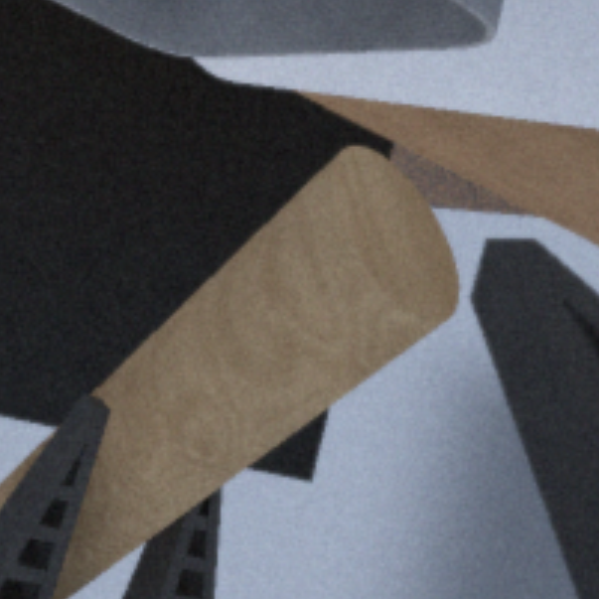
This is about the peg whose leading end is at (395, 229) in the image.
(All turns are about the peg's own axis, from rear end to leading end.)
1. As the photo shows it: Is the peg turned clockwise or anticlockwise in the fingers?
Anticlockwise
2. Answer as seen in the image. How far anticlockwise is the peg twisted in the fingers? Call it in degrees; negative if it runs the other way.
6
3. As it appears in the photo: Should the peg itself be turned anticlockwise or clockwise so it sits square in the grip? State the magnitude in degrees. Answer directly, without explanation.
Clockwise, 6°
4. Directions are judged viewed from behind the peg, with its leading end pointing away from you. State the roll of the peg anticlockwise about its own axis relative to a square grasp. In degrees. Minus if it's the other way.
-6
